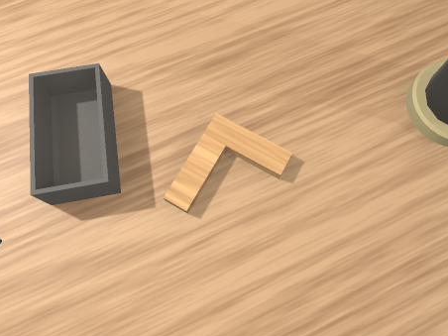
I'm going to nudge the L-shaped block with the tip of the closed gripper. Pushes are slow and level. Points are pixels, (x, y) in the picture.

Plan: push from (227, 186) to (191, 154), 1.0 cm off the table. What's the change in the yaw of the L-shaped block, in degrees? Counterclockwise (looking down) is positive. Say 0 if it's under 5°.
-22
